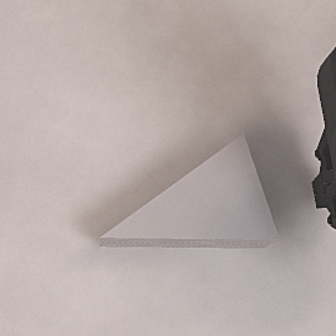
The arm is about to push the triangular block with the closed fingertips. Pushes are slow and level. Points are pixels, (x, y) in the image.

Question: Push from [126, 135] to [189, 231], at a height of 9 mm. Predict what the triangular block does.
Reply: It slides, and turns counterclockwise by about 55° (seen from above).

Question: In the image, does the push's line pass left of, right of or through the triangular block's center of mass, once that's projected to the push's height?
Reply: Left of it
